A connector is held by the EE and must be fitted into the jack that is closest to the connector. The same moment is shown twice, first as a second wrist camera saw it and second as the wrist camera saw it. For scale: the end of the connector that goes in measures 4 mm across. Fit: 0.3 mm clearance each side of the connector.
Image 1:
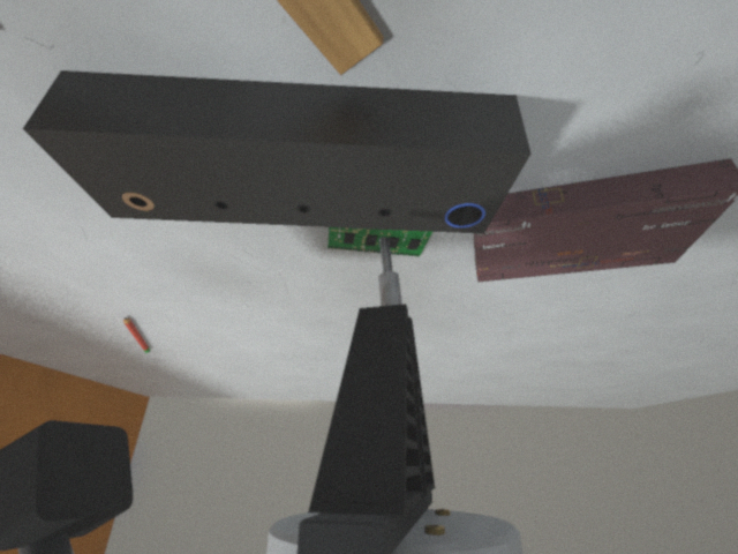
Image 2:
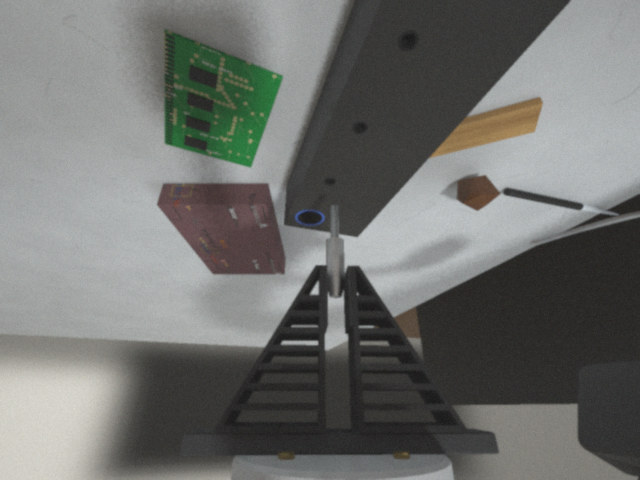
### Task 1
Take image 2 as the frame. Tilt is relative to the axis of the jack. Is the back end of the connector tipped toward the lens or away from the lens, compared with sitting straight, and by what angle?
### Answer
Away from the lens, 5°
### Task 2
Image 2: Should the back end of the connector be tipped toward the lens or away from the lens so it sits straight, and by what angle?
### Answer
Toward the lens, 5°
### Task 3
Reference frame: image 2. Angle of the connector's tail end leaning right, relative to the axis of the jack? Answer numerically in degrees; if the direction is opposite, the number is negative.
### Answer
-1
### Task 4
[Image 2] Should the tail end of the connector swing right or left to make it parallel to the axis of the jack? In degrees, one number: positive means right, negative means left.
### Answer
+1
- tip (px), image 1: x=384, y=238
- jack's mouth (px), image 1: x=384, y=212
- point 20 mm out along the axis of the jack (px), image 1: x=384, y=251
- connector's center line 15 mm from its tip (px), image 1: x=387, y=269
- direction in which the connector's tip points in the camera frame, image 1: [-0.07, -0.88, 0.47]
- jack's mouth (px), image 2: x=330, y=181
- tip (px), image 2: x=334, y=205
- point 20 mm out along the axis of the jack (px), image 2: x=330, y=215
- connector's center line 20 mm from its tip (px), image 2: x=334, y=244
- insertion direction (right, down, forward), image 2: [0.00, -0.88, 0.48]
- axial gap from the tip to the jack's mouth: 14 mm
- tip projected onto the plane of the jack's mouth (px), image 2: x=333, y=181
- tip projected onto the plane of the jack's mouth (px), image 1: x=384, y=210
